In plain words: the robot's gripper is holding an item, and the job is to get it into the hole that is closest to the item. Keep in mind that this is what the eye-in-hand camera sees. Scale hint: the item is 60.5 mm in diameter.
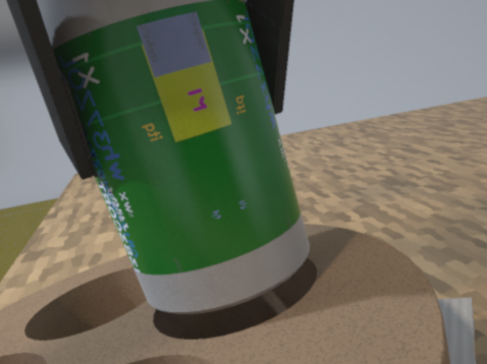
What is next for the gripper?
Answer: It's lined up and straight, so slide it straight in.
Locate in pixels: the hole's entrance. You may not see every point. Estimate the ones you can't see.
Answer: (234, 289)
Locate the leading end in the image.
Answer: (229, 271)
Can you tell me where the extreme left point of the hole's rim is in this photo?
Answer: (153, 317)
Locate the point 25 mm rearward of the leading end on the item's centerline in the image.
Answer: (207, 206)
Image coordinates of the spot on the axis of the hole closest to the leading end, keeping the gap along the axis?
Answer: (228, 271)
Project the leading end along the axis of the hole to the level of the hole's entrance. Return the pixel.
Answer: (235, 289)
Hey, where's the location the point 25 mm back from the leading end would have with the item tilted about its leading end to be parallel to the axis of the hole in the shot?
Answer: (207, 206)
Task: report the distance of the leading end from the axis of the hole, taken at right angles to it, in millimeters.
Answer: 0.4
